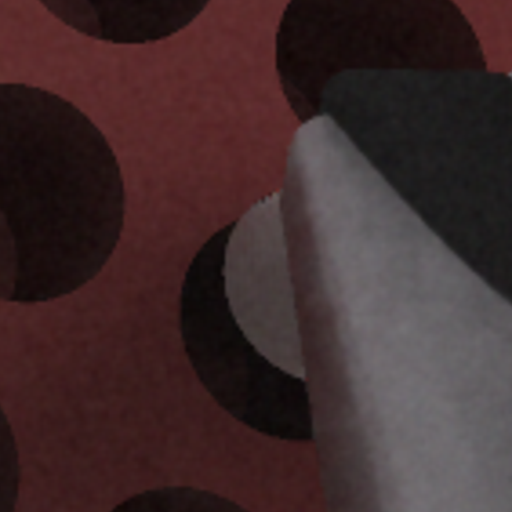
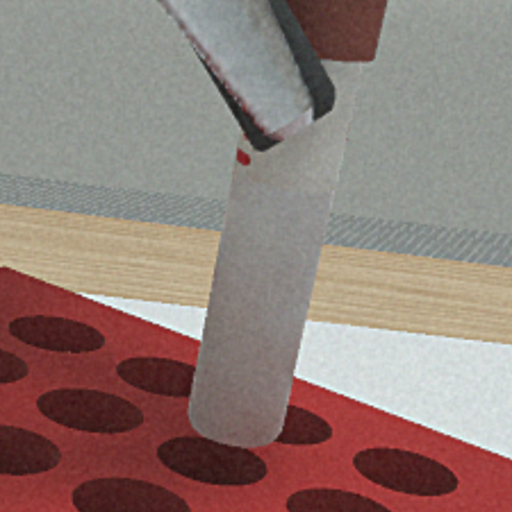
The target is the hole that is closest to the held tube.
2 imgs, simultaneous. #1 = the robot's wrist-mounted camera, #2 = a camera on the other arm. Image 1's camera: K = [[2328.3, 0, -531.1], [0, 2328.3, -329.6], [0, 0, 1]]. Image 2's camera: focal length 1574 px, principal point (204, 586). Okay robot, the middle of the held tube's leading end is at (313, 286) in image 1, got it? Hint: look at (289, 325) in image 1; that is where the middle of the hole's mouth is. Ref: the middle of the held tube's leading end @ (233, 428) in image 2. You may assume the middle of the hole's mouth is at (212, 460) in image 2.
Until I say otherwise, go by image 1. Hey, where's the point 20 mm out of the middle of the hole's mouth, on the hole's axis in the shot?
(450, 270)
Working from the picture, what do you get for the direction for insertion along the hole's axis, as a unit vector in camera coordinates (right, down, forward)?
[-0.03, 0.38, 0.92]
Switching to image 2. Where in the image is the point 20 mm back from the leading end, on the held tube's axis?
(271, 238)
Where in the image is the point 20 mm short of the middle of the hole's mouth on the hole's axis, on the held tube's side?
(249, 275)
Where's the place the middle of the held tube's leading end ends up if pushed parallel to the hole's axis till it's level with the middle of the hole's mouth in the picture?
(226, 463)
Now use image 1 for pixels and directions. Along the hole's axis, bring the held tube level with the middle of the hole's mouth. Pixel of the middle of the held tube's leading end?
(286, 296)
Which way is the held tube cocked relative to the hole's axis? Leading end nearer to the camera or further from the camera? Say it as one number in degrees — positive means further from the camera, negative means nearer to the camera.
0
